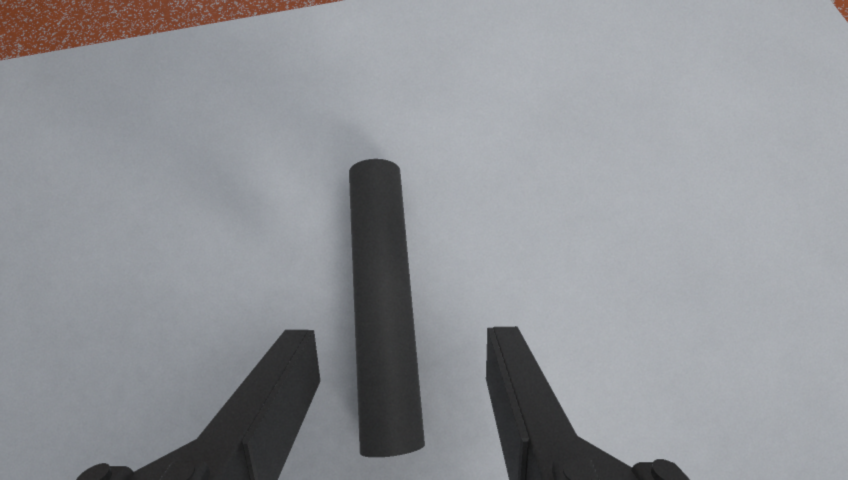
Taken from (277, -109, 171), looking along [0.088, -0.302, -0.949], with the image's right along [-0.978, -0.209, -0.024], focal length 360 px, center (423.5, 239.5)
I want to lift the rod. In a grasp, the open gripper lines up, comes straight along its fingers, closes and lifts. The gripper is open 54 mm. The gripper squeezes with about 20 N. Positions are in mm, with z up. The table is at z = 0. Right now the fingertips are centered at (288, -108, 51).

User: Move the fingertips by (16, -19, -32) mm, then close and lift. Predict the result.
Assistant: It's held firmly, and lifts cleanly.

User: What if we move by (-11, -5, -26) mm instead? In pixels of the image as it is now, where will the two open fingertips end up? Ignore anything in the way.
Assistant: (369, 349) and (507, 347)

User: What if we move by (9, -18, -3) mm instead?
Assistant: (310, 296) and (466, 294)

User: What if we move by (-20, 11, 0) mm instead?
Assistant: (369, 405) and (545, 403)
